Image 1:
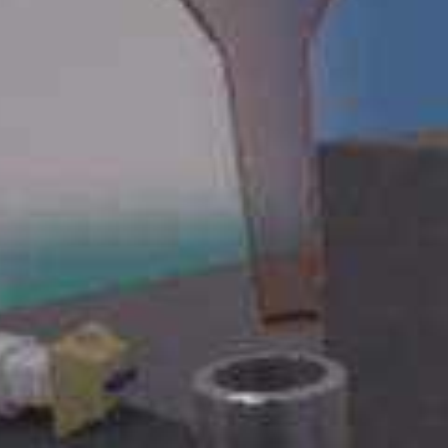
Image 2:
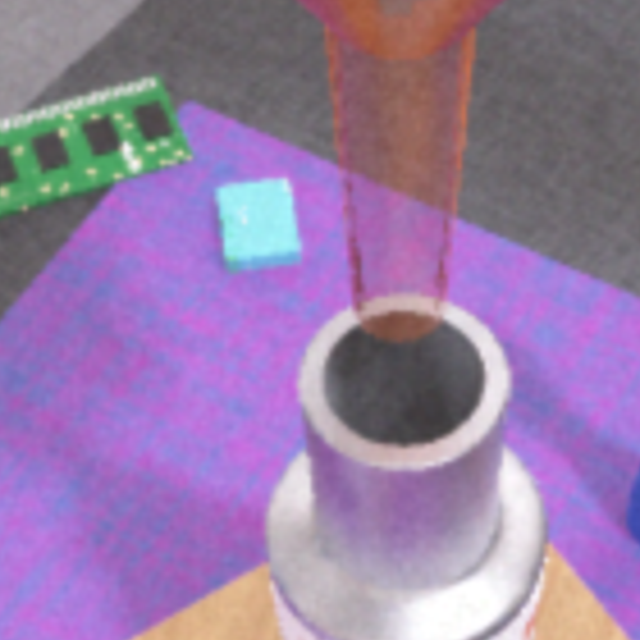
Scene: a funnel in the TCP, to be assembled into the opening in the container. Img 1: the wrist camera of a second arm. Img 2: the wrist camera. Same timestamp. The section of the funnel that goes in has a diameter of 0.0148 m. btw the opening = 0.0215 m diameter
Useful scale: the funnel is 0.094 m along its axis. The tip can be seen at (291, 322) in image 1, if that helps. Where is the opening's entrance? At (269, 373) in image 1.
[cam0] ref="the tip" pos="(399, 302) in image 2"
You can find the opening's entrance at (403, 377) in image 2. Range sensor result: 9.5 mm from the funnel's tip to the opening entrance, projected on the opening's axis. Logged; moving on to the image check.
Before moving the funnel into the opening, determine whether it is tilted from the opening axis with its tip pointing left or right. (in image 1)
right
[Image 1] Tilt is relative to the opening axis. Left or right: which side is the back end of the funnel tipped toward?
Left
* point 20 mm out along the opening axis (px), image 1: (262, 264)
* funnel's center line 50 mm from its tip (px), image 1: (263, 30)
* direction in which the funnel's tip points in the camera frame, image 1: [0.09, 0.96, 0.26]
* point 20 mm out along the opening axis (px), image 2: (402, 275)
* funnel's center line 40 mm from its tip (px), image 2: (400, 55)
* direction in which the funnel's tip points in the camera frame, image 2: [-0.01, 0.38, 0.93]
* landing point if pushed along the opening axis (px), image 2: (400, 349)
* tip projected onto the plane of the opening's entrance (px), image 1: (294, 373)
